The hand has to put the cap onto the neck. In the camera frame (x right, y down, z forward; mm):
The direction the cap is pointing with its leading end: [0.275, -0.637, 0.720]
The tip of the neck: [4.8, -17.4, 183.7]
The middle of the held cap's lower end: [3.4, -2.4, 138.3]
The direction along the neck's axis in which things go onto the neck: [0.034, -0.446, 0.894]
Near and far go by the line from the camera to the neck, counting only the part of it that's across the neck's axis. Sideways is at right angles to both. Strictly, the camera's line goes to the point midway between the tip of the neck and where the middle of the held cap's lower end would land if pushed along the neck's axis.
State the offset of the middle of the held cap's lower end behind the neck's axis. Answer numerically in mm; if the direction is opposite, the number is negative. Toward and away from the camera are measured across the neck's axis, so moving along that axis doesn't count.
-6.9

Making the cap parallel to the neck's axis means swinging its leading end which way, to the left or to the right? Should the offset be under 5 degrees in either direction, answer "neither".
left

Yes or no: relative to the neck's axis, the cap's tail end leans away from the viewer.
yes

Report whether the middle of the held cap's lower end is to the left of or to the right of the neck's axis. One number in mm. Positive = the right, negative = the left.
0.1
